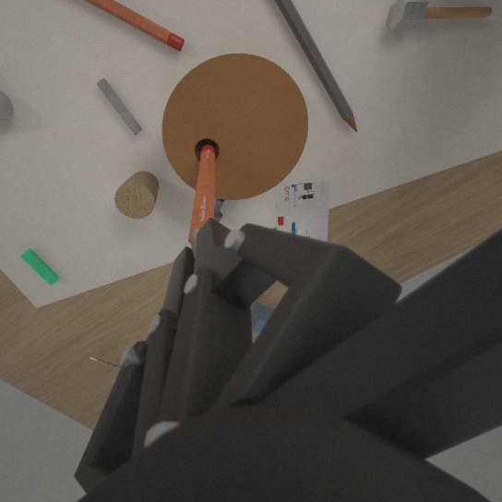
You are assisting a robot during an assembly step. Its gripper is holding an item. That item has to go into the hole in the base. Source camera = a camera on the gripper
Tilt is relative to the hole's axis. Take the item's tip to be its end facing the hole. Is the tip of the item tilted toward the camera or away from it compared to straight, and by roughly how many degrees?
Toward the camera, 1.7°

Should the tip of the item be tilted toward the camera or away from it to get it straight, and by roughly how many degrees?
Away from the camera, 1.7°

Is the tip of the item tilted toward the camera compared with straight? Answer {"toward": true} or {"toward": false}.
{"toward": true}
